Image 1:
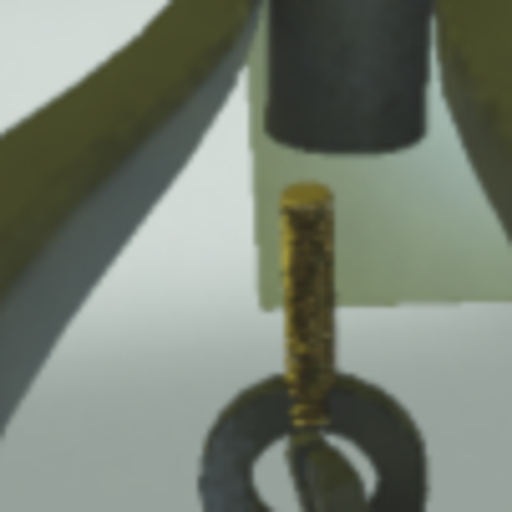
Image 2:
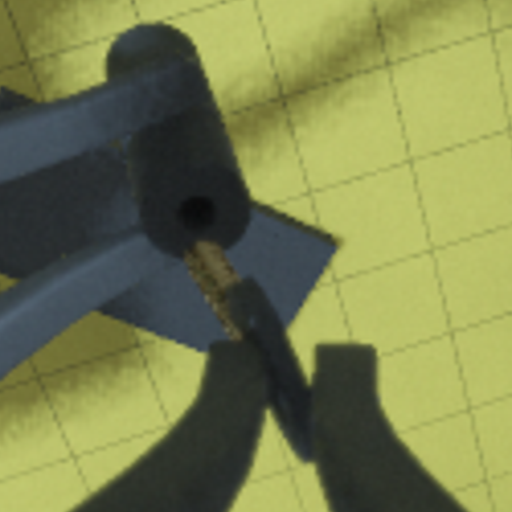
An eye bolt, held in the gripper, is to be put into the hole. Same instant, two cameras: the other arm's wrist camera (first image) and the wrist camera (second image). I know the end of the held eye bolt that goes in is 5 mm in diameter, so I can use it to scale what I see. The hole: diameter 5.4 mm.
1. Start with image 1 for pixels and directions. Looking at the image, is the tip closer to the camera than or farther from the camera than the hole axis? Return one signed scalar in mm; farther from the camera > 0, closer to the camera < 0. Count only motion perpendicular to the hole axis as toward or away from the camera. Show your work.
Image 1: tip at (306, 192), hole at (345, 134)
Image 2: tip at (203, 257), hole at (197, 213)
Let g be the gap along the axis, d the offset away from image 1's camera, and s the offset to the right in image 1
s ≈ -3.4 mm
In image 1 it looks 5.2 mm out along the axis: 0.96 g - 0.27 d = 5.2
In image 2 it looks -0.9 mm across the axis (right is positive): 1.0 d = -0.9
Solving: g = 5.2 mm, d = -0.9 mm
Answer: -0.9
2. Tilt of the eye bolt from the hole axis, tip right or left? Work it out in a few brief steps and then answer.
Tip at (306, 192)
20 mm back along its center line: (311, 390)
If it were straight, that would be at (300, 405)
The difference has a component of 10.6 px right
At about 10.86 px/mm, that's 10.6 / 10.86 = 1.0 mm
Its tail end leans asin(1.0 / 20) = 3° that way, so its tip points left
Answer: Left
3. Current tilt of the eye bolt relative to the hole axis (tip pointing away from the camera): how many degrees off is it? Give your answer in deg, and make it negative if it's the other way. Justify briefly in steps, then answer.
Tip at (306, 192)
20 mm back along its center line: (311, 390)
If it were straight, that would be at (300, 405)
The difference has a component of 12.9 px farther from the camera
At about 4.48 px/mm, that's 12.9 / 4.48 = 2.9 mm
Its tail end leans asin(2.9 / 20) = 8° that way, so its tip points closer to the camera
Answer: -8
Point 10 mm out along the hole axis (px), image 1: (342, 242)
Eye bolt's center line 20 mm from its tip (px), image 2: (250, 331)
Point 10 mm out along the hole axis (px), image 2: (209, 253)
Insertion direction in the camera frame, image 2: [-0.25, -0.58, 0.78]
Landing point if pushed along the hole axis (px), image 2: (197, 237)
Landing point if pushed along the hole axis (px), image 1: (308, 136)
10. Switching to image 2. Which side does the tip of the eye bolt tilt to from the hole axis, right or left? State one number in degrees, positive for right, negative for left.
-8
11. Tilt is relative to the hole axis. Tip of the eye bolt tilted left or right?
Left
